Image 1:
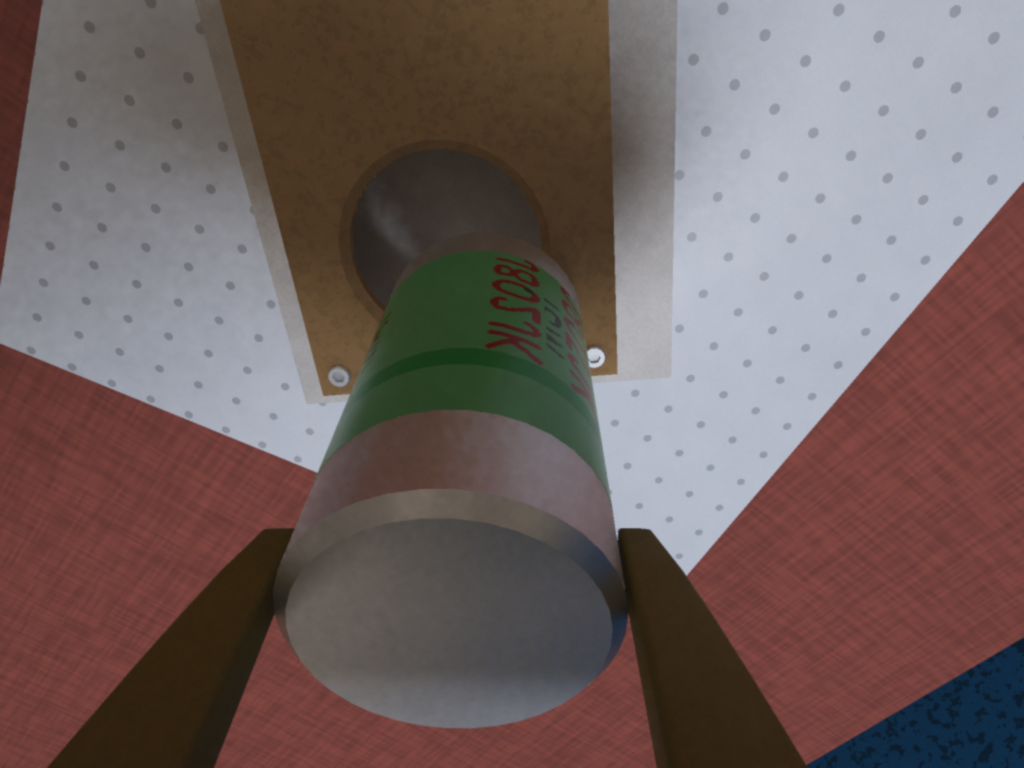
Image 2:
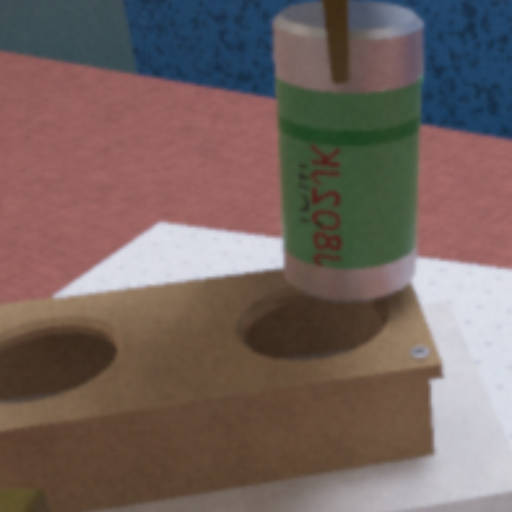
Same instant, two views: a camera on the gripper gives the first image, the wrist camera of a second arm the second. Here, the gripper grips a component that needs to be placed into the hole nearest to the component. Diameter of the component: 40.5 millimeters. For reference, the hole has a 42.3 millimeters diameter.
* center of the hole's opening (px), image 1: (444, 251)
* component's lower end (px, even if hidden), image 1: (485, 320)
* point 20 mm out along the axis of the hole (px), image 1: (432, 281)
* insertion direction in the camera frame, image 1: [0.02, -0.46, 0.89]
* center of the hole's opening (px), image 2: (313, 318)
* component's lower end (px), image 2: (350, 273)
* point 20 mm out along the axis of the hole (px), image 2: (305, 259)
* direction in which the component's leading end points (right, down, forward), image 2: [-0.04, 0.89, 0.45]
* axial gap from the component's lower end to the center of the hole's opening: 9 mm
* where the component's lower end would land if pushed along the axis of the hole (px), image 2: (352, 299)
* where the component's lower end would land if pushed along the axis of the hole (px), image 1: (488, 305)
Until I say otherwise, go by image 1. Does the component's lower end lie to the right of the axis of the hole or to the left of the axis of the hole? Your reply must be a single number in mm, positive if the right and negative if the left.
12
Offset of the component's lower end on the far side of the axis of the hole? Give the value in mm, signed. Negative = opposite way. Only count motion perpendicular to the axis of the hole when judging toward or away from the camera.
9
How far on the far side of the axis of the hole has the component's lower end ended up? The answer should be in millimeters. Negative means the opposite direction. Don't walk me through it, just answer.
9
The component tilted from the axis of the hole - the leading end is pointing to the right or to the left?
left
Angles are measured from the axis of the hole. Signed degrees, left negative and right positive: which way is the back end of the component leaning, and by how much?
+2°
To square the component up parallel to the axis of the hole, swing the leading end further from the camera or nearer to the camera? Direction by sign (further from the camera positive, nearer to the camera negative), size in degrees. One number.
5
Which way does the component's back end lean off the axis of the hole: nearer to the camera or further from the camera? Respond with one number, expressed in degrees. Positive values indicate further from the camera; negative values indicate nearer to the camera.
5
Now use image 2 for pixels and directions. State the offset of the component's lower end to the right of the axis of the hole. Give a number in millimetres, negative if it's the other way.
13
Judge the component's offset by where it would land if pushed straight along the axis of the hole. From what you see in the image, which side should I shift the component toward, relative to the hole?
The left
